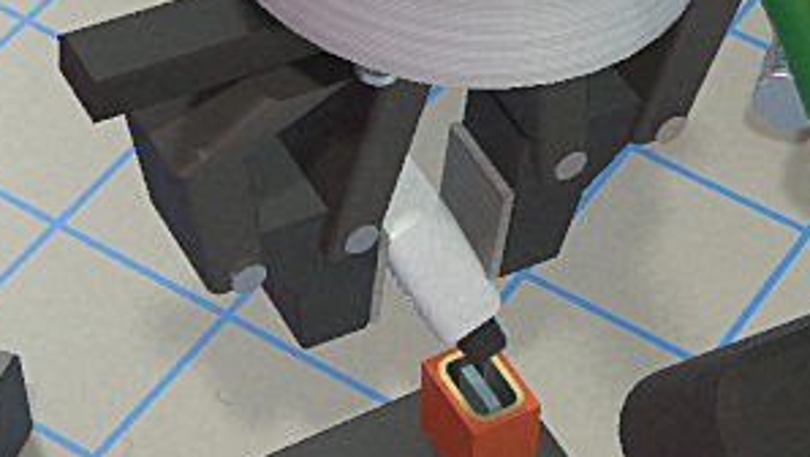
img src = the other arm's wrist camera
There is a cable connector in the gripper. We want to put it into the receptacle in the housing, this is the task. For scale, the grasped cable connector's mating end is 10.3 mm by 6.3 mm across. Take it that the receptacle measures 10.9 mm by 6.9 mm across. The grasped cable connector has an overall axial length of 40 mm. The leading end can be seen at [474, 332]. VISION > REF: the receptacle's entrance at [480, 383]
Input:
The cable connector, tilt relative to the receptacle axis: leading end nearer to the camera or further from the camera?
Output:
further
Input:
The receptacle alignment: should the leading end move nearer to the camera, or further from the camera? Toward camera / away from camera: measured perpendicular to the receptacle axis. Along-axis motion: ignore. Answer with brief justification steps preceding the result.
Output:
Leading end at [474, 332], receptacle at [480, 383]
Gap along the axis ≈ 6.2 mm
Pushed straight in, it lands at [473, 359]
Its miss has a component of 22.7 px further from the camera
Scale that way ≈ 5.53 px/mm
Offset = 22.7 / 5.53 = 4.1 mm
Answer: nearer
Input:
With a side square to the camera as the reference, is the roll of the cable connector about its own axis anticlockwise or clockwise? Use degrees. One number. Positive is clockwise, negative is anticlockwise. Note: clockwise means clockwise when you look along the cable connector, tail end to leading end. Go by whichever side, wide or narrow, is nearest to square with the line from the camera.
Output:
-4
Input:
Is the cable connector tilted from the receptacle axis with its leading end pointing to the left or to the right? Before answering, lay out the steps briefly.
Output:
Leading end at [474, 332]
30 mm back along its center line: [409, 226]
If it were straight, that would be at [483, 185]
The difference has a component of 71.6 px to the left
At about 7.73 px/mm, that's 71.6 / 7.73 = 9.3 mm
Its tail end leans asin(9.3 / 30) = 18° that way, so its leading end points to the right
Answer: right
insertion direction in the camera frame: [-0.03, 0.57, 0.82]
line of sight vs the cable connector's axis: 32°
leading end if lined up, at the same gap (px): [482, 355]
